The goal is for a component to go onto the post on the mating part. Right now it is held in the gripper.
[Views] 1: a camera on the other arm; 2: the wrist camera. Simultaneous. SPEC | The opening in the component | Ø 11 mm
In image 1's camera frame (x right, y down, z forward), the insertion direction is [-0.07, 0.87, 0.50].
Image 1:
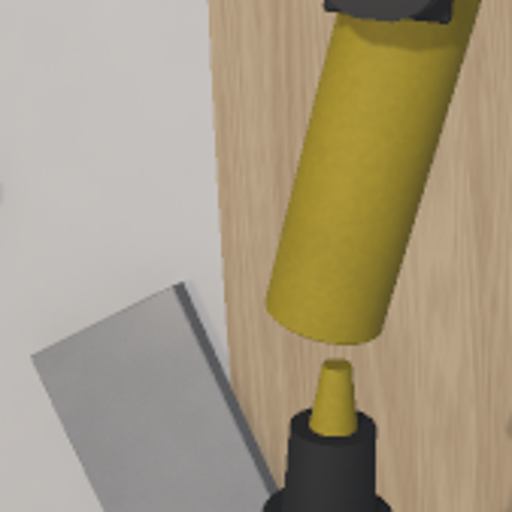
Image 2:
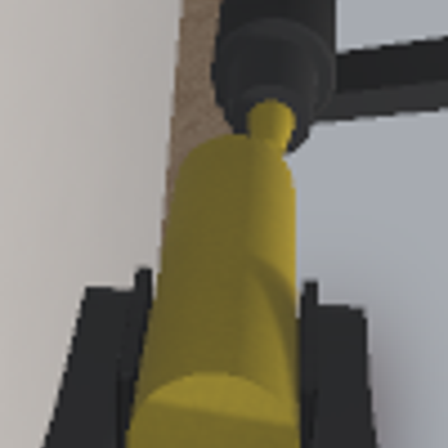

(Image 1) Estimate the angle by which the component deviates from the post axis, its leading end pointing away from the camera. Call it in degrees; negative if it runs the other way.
3
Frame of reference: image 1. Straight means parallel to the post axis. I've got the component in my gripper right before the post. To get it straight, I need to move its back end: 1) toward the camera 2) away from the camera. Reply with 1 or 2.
2
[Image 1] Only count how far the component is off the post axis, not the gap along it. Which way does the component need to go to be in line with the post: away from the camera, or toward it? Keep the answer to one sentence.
It needs to go toward the camera.
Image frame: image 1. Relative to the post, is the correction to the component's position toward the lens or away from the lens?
Toward the lens
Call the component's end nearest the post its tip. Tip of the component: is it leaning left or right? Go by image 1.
Left.
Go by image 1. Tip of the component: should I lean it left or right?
Right.
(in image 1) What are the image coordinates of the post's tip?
(337, 364)
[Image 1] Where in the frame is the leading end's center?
(323, 316)
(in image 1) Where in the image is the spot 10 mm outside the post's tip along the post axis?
(342, 274)
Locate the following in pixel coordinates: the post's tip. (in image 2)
(268, 153)
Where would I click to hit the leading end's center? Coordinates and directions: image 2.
(234, 190)
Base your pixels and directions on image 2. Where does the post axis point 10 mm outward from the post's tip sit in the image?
(265, 201)
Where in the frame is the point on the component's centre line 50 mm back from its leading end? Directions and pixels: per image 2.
(216, 411)
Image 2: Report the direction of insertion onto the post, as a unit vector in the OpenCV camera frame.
[0.01, -0.48, 0.88]
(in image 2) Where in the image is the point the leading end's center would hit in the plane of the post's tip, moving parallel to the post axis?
(236, 172)
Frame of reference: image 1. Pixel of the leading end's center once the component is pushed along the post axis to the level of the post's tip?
(321, 348)
